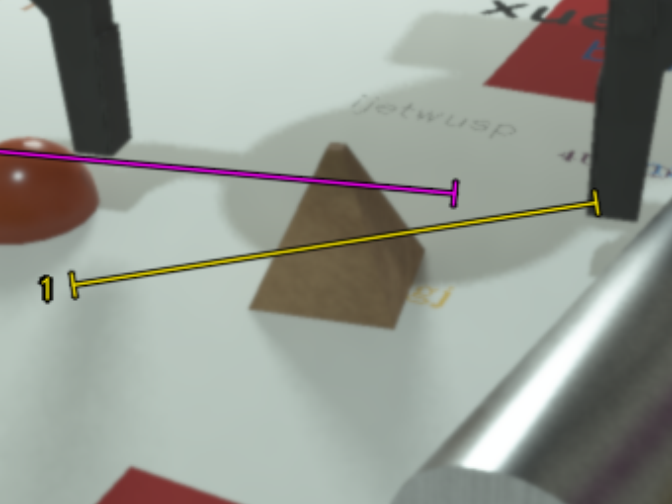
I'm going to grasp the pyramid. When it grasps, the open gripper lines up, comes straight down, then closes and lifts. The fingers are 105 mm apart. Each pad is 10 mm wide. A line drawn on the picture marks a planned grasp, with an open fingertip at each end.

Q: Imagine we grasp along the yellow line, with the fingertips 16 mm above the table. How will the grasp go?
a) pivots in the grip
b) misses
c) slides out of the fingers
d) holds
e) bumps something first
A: c
